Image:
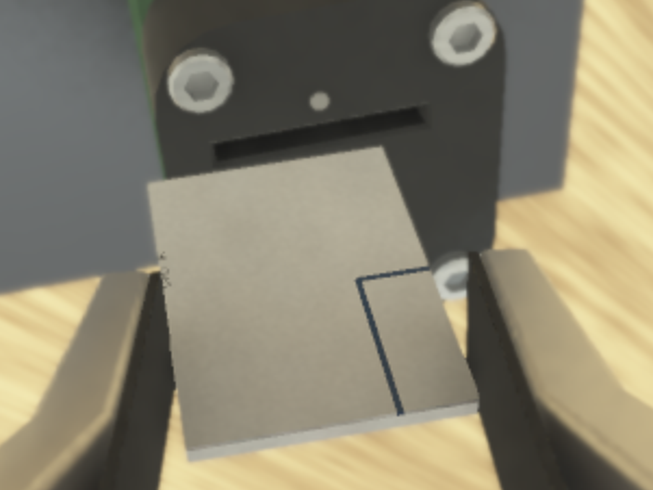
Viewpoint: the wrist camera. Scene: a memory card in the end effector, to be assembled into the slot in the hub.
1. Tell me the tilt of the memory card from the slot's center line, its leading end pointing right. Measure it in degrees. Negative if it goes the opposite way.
3
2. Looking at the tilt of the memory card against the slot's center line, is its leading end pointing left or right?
right
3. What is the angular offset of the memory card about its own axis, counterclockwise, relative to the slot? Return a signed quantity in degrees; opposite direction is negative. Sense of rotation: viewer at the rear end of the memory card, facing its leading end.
-1
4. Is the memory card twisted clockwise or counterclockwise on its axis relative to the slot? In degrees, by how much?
1 deg clockwise
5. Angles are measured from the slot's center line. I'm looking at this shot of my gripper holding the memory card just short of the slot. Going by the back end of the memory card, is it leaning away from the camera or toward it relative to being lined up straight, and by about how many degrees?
Away from the camera, 8°
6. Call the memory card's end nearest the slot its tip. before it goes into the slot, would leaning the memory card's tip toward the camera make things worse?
yes
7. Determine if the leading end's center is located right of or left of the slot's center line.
left
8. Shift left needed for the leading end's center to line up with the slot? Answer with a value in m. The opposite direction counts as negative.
-0.007
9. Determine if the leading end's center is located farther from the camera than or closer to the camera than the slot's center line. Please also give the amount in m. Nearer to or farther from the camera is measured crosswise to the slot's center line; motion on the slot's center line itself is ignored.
0.006 m closer
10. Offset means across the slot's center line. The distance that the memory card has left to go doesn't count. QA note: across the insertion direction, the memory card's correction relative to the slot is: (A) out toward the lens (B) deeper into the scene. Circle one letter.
B
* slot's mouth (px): x=321, y=135
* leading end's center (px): x=265, y=171
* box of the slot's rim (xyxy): [213, 106, 427, 164]
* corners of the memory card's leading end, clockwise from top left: x=146, y=181, x=381, y=145, x=380, y=160, x=149, y=197
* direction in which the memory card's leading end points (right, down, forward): [-0.15, -0.72, 0.68]
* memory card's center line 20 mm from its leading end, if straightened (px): x=305, y=296
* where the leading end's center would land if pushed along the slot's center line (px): x=247, y=117
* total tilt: 8 deg
